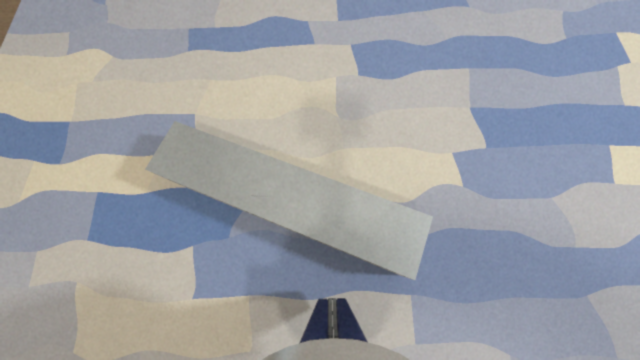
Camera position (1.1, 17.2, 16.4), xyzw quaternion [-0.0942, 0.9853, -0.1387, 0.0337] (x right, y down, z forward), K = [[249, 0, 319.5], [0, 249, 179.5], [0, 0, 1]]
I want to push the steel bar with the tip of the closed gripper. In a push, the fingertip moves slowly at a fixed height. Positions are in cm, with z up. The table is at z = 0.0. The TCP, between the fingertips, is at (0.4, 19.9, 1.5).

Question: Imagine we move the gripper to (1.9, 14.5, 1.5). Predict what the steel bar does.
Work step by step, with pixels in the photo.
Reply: The push goes from (332, 306) to (325, 205).
In the photo, it goes mostly up.
The center of mass is at (285, 196).
The push's line passes right of the center of mass.
Pushing up, right of the center of mass, turns it counterclockwise.
Answer: It slides, and turns counterclockwise by about 15° (seen from above).

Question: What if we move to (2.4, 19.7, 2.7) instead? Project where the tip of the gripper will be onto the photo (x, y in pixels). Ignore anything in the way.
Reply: (294, 299)

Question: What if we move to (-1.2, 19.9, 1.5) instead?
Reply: (362, 313)
